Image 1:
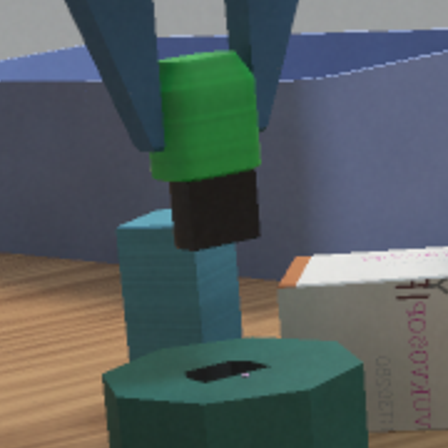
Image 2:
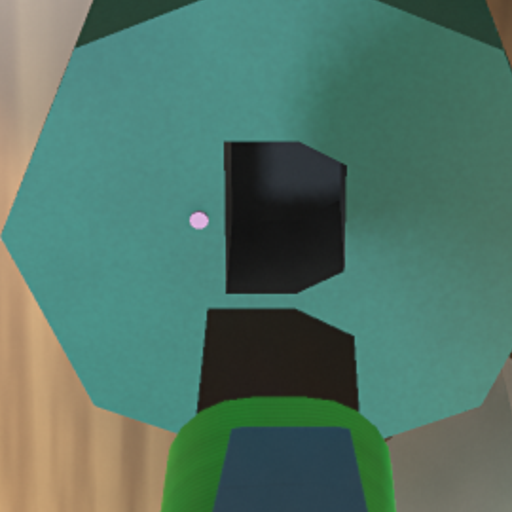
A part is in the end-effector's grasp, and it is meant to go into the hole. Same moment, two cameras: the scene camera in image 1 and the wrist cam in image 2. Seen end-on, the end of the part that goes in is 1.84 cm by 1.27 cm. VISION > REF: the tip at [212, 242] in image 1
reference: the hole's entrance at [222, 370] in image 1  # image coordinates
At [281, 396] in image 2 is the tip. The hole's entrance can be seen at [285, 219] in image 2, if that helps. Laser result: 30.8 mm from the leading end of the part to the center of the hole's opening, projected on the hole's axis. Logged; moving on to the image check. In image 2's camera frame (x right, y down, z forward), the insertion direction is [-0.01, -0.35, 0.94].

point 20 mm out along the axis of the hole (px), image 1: [215, 287]
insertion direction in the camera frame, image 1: [0.11, 0.95, 0.30]
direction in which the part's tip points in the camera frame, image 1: [0.11, 0.95, 0.30]
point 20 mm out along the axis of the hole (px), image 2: [283, 324]
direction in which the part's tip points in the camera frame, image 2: [-0.01, -0.35, 0.94]
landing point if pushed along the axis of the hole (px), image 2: [283, 219]
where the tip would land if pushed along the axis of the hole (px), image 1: [223, 370]
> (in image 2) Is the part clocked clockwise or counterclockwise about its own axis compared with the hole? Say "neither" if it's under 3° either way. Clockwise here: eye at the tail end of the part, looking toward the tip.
neither
